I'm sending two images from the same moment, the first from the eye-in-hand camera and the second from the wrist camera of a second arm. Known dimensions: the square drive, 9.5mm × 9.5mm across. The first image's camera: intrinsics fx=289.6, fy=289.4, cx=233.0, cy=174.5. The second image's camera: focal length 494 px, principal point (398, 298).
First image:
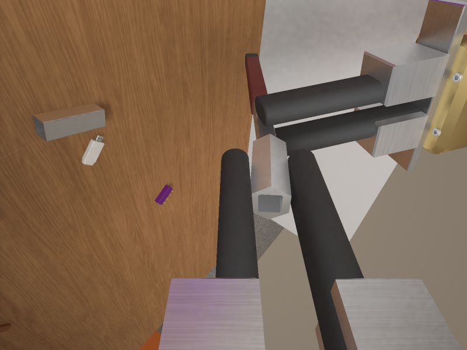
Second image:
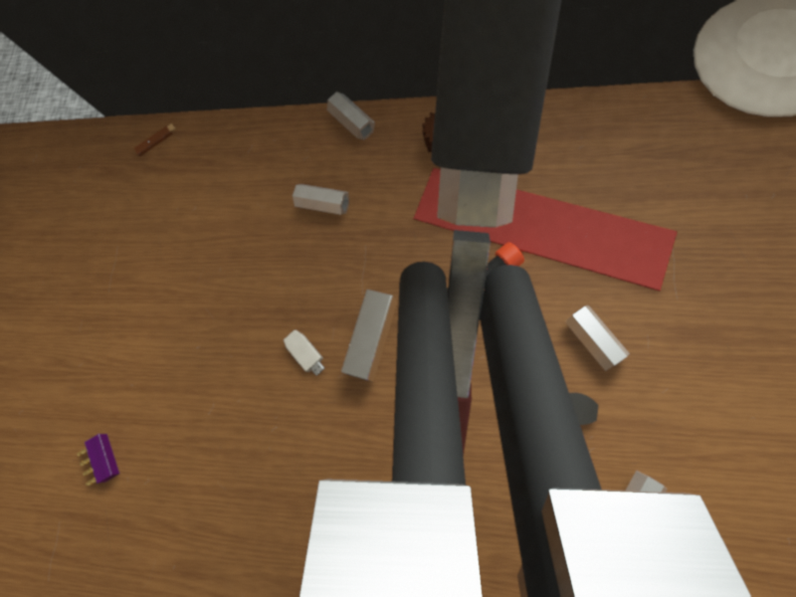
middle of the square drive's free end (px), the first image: (267, 145)
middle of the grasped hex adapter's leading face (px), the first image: (268, 149)
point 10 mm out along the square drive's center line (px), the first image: (269, 155)
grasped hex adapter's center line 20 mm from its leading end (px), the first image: (269, 173)
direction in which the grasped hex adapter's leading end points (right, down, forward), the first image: [0.08, -0.63, 0.77]
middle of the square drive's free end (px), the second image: (471, 236)
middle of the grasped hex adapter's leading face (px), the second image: (474, 220)
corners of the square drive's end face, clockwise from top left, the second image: (453, 229), (488, 232), (490, 243), (453, 239)
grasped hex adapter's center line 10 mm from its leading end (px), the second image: (478, 181)
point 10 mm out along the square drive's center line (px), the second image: (476, 198)
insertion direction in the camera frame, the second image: [-0.06, 0.91, 0.41]
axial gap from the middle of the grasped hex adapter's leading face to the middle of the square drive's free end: 4.3 mm
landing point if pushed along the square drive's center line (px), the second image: (472, 236)
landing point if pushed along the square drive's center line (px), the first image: (267, 144)
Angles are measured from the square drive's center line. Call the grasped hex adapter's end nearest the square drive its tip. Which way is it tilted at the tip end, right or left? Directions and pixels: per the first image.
right
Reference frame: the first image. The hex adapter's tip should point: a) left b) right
a
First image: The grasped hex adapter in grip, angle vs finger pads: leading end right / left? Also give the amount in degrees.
5.0° right
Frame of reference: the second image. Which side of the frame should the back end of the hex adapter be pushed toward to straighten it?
Right
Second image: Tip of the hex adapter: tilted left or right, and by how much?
Right by 1.6°
